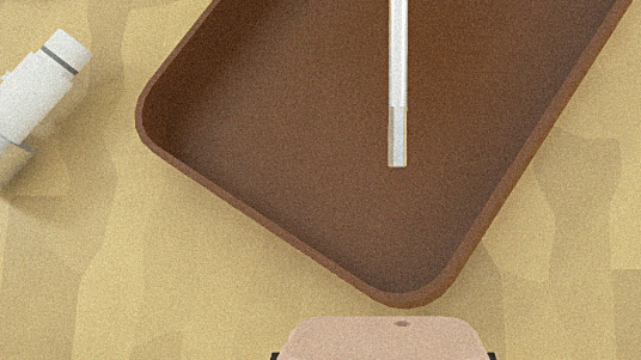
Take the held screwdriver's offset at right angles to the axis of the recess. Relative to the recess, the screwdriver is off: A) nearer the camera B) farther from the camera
A

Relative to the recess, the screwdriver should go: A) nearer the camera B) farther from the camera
B

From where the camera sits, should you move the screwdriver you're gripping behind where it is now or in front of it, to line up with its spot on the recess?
Behind

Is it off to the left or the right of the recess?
left

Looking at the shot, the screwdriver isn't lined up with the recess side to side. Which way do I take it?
Right
